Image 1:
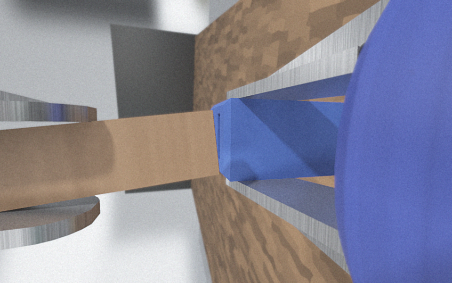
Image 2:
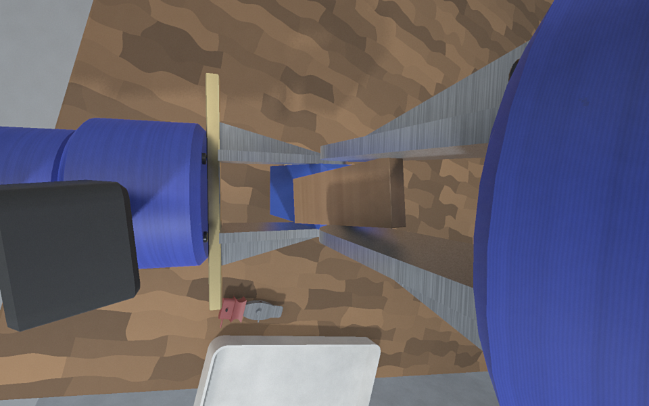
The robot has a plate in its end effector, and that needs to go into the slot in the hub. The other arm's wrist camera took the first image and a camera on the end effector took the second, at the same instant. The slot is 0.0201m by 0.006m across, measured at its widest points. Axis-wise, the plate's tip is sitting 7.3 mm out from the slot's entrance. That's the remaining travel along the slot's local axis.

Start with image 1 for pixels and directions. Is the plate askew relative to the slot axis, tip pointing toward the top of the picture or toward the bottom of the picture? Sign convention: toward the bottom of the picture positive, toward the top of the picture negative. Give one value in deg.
-7
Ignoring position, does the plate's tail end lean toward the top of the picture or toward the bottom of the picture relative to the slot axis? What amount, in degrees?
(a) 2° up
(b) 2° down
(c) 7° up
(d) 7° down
d
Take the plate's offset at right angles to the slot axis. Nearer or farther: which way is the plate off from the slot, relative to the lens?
Nearer
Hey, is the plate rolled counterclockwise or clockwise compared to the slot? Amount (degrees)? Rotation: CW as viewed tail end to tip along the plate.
0°
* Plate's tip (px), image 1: (214, 141)
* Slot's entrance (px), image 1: (218, 136)
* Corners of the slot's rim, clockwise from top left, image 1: (217, 114), (219, 113), (219, 159), (216, 157)
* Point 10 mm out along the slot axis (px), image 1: (195, 136)
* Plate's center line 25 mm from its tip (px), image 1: (128, 153)
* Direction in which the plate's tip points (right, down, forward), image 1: [0.96, -0.13, 0.24]
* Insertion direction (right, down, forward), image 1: [0.97, -0.01, 0.25]
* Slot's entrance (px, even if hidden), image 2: (343, 198)
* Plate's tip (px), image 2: (299, 200)
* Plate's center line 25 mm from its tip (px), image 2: (328, 198)
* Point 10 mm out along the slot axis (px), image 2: (354, 200)
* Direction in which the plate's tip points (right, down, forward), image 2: [-0.51, 0.03, 0.86]
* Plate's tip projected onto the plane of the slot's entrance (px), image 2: (292, 199)
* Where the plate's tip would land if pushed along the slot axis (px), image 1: (237, 141)
